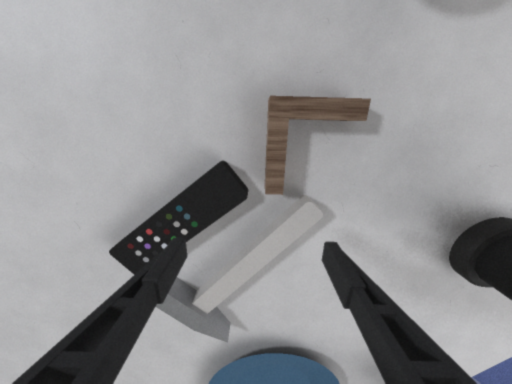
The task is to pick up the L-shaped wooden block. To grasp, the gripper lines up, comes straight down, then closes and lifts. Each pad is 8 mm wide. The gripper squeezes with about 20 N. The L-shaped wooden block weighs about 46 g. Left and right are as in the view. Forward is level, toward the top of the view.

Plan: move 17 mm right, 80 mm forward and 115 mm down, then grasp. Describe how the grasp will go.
A finger hits the L-shaped wooden block on the way in.
